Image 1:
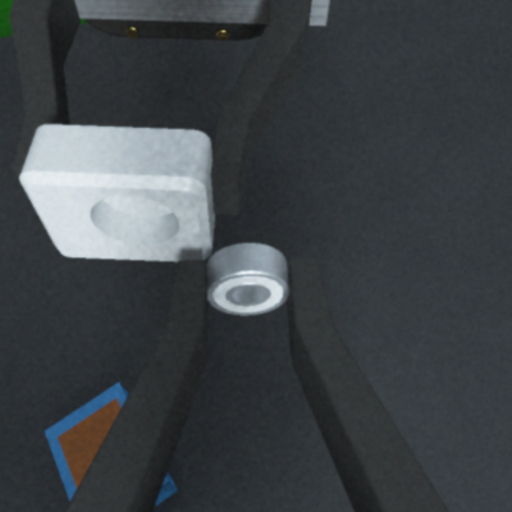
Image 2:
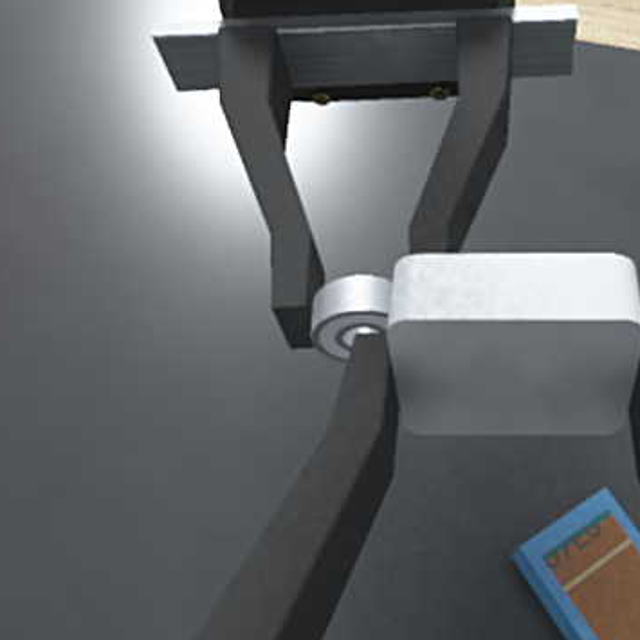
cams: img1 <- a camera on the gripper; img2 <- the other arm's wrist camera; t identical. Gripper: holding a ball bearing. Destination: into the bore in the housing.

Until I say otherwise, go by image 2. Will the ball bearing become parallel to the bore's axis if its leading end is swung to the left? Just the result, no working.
yes

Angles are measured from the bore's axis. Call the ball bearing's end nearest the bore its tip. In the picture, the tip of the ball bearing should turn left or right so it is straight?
left

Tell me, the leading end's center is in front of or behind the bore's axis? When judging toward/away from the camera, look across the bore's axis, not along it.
behind
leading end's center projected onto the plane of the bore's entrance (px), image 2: (361, 349)
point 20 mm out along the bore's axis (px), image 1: (120, 298)

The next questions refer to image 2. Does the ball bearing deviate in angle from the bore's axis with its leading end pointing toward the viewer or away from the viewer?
away

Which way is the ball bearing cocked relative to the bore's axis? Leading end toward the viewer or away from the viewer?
away
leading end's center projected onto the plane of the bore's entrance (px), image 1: (247, 257)
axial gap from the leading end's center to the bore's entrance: 3 mm
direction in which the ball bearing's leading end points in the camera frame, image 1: [-0.05, -0.77, 0.64]
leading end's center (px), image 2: (362, 338)
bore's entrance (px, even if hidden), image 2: (494, 303)
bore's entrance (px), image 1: (135, 221)
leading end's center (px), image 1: (246, 266)
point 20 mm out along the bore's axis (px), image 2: (495, 227)
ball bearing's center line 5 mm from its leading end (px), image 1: (247, 283)
